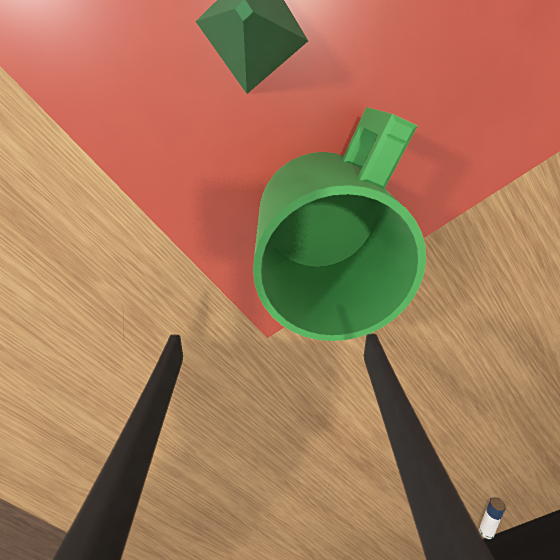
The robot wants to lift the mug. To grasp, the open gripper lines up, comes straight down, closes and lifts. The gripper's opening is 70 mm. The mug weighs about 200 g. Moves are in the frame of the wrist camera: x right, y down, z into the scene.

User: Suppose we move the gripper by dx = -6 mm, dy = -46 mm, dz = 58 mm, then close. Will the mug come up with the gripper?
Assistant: Yes.

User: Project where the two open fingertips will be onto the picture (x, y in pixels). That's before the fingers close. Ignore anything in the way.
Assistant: [199, 241] and [329, 241]

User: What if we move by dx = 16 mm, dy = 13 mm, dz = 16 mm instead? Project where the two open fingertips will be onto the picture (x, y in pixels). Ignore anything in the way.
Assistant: [229, 371] and [393, 370]

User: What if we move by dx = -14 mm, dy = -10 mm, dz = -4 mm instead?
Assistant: [141, 322] and [330, 321]

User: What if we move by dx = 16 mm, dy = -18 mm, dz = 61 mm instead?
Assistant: [241, 292] and [369, 292]

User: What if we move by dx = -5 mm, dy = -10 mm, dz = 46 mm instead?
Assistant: [195, 309] and [333, 308]

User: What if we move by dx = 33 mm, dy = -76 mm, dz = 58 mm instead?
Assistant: [272, 184] and [401, 185]

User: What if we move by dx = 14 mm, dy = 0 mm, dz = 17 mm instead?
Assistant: [225, 338] and [387, 338]

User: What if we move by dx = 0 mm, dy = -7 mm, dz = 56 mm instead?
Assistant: [209, 314] and [340, 313]
